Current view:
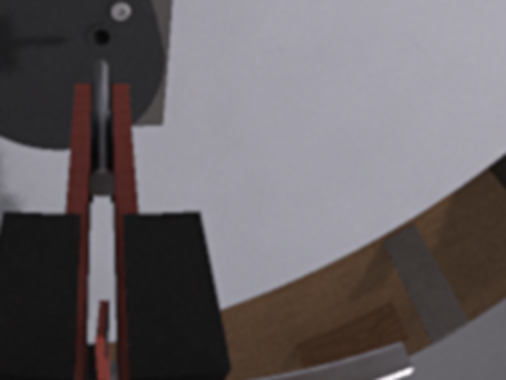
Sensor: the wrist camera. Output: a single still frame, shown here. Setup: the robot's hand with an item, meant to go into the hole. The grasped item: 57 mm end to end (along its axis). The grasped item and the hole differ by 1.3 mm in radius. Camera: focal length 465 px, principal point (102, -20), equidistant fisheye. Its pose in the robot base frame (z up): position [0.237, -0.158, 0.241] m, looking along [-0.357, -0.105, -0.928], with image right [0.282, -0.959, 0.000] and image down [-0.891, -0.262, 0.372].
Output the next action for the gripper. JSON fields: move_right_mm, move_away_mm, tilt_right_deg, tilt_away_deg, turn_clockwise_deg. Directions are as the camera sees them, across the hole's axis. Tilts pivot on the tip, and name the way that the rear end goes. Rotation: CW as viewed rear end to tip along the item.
{"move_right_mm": 0.3, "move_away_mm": -0.7, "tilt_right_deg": -1, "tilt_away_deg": 0, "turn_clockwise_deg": 0}
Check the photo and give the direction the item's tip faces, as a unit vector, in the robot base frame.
[0.00, 0.01, -1.00]
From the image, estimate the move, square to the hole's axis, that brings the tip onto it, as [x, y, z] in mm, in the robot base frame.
[0.8, -0.1, 0.0]
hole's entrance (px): (101, 37)
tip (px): (100, 56)
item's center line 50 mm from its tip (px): (102, 163)
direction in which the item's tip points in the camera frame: [-0.01, -0.37, 0.93]
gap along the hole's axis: 0.012 m
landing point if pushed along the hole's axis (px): (100, 39)
